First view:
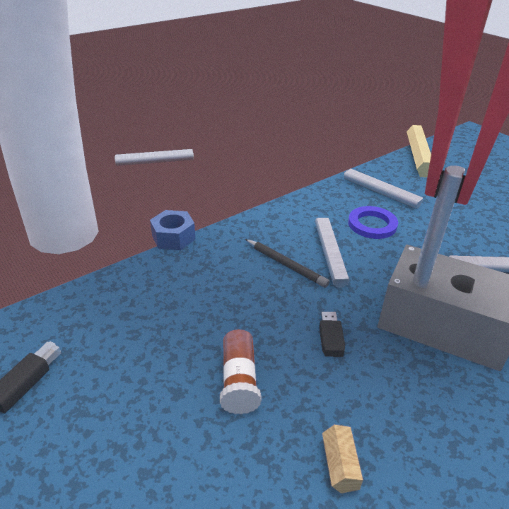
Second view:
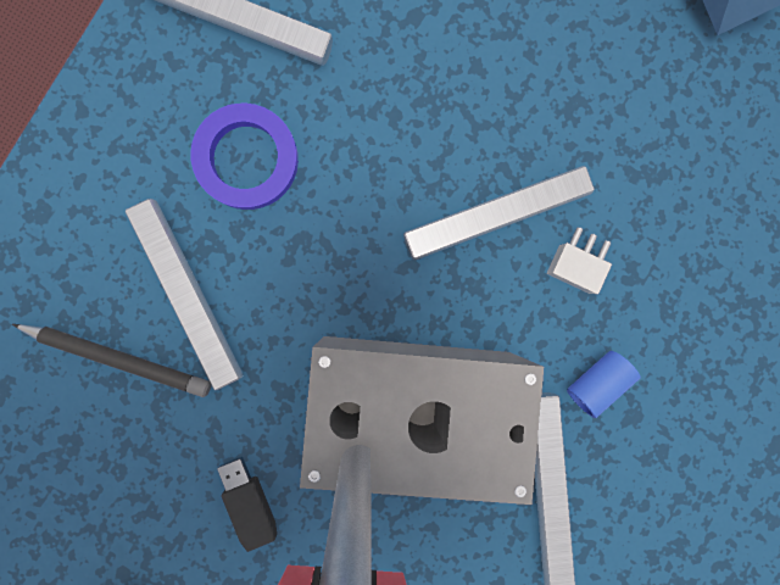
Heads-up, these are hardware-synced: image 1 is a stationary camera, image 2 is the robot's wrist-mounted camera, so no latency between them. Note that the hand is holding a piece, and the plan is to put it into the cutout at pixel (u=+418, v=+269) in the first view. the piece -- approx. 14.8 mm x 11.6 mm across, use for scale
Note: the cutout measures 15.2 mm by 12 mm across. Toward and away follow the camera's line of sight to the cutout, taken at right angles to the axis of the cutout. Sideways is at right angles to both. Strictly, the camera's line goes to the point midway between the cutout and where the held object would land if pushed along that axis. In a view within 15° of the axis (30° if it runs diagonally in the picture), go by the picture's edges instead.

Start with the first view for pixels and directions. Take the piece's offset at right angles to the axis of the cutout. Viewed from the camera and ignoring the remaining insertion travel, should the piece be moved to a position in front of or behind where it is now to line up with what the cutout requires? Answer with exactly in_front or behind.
behind
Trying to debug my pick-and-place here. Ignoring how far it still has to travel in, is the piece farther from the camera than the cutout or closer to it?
Closer
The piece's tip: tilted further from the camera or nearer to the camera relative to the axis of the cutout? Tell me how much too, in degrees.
0.8° further
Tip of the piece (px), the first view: (422, 282)
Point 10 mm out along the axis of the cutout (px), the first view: (421, 259)
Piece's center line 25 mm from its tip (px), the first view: (430, 257)
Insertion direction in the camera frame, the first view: [-0.02, 0.78, 0.62]
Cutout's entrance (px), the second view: (348, 420)
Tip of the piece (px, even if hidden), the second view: (358, 462)
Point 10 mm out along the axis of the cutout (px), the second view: (346, 427)
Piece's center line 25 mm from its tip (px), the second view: (357, 489)
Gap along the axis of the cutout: 1.6 mm
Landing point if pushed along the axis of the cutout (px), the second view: (359, 461)
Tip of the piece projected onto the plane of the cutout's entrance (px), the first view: (422, 283)
